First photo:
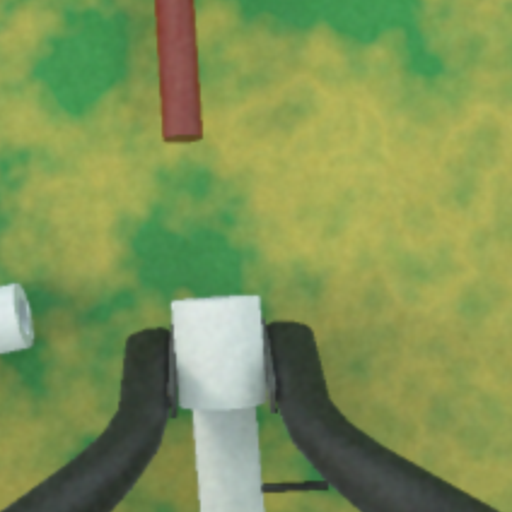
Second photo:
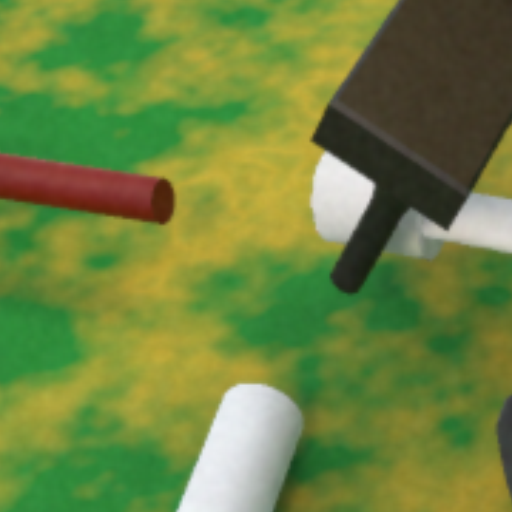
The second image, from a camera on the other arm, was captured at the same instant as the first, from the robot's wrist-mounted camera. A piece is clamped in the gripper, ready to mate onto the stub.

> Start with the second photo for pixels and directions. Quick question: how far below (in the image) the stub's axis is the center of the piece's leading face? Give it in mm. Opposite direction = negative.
-4.5
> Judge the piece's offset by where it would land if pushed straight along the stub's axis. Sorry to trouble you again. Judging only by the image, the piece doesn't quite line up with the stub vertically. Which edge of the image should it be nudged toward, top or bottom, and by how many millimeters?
Bottom, 4.5 mm
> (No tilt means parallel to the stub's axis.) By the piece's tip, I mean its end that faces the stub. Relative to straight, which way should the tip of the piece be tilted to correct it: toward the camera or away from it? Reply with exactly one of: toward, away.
away
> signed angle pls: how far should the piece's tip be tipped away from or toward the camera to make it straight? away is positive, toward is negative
+2°
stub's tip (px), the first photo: [182, 139]
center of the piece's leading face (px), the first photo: [215, 298]
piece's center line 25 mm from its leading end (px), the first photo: [228, 469]
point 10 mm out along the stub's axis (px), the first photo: [186, 202]
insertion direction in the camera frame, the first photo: [-0.06, -0.99, 0.10]
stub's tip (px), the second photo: [163, 201]
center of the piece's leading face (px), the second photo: [330, 193]
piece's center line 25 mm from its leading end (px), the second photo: [502, 224]
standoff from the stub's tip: 24.9 mm
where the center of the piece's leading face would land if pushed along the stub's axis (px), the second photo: [167, 168]
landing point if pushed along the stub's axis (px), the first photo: [204, 132]
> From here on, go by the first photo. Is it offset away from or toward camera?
Toward
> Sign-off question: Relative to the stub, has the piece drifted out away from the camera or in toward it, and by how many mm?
In toward the camera, 3.2 mm
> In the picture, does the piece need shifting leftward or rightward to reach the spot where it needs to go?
It needs shifting leftward.
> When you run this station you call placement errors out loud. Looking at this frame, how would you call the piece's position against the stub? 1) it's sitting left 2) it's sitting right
2
